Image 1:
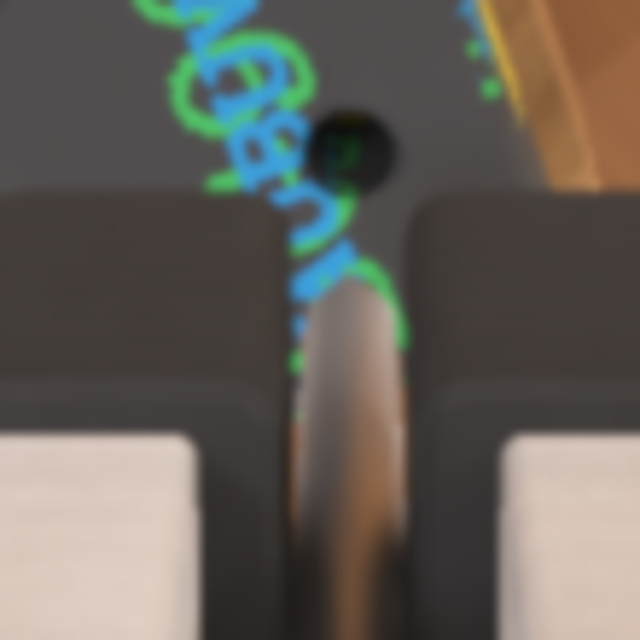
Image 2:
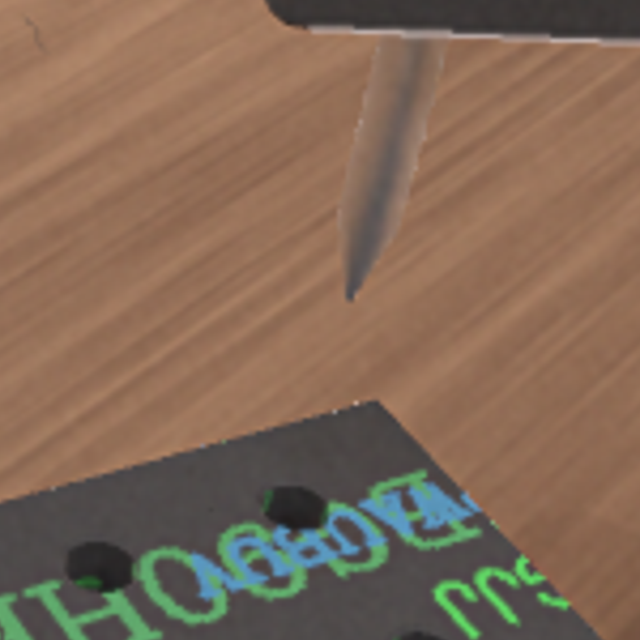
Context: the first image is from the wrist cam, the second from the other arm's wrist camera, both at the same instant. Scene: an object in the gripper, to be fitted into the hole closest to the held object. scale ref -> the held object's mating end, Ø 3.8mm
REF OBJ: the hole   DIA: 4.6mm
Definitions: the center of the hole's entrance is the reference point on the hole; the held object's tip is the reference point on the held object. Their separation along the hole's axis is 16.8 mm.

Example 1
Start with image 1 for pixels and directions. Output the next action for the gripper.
It's lined up and straight, so guide it straight in.
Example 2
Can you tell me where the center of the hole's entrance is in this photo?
[349, 156]
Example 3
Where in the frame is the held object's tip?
[350, 278]
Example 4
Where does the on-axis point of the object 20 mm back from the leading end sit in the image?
[349, 475]
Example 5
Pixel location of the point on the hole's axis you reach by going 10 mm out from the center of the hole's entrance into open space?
[349, 225]
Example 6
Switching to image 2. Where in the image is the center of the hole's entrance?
[296, 504]
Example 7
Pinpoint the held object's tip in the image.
[348, 298]
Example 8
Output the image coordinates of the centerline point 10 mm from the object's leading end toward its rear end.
[384, 156]
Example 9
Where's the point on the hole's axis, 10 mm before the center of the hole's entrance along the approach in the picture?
[326, 386]
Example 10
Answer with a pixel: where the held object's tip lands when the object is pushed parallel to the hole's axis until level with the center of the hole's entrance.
[296, 504]
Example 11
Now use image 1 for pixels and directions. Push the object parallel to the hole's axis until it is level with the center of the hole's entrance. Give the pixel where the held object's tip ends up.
[350, 157]
